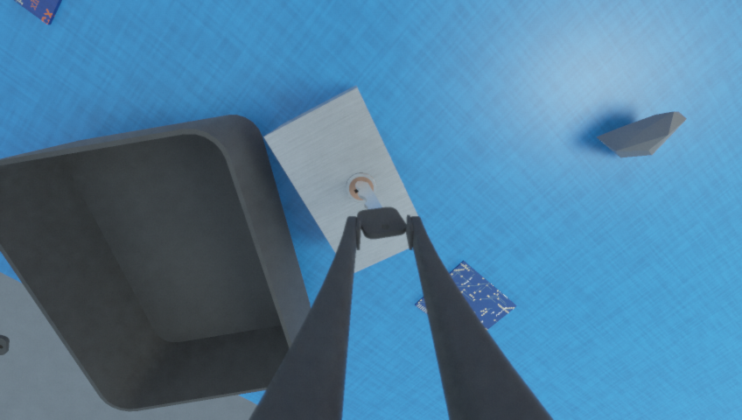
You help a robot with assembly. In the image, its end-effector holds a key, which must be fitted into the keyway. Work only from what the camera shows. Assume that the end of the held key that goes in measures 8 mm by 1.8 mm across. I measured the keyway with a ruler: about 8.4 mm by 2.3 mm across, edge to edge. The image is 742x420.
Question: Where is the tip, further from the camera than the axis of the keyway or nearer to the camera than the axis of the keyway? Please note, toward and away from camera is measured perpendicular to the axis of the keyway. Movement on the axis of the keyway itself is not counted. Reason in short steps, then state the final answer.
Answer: Tip at [359, 182], keyway at [361, 188]
Gap along the axis ≈ 0.6 mm
Pushed straight in, it lands at [359, 182]
Its miss has a component of 6.5 px nearer to the camera
Scale that way ≈ 1.71 px/mm
Offset = 6.5 / 1.71 = 3.8 mm
=> nearer
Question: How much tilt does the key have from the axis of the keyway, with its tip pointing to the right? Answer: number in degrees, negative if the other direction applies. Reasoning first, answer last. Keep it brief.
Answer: Tip at [359, 182]
30 mm back along its center line: [375, 211]
If it were straight, that would be at [360, 201]
The difference has a component of 14.0 px to the right
At about 2.11 px/mm, that's 14.0 / 2.11 = 6.6 mm
Its tail end leans asin(6.6 / 30) = 13° that way, so its tip points to the left
=> -13
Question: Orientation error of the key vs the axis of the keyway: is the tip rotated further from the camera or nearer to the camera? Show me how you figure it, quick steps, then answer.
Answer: Tip at [359, 182]
30 mm back along its center line: [375, 211]
If it were straight, that would be at [360, 201]
The difference has a component of 11.4 px further from the camera
At about 1.96 px/mm, that's 11.4 / 1.96 = 5.8 mm
Its tail end leans asin(5.8 / 30) = 11° that way, so its tip points nearer to the camera
=> nearer
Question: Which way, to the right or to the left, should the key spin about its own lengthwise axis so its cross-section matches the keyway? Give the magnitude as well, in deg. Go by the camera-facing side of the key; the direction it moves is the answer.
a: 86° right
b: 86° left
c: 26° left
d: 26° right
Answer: c
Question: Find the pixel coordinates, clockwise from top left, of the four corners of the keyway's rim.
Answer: [353, 190], [367, 183], [368, 187], [355, 193]
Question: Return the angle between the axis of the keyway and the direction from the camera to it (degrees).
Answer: 18°
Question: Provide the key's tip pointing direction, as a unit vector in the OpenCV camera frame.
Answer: [-0.28, -0.52, 0.80]
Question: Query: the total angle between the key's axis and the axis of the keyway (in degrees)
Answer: 17°
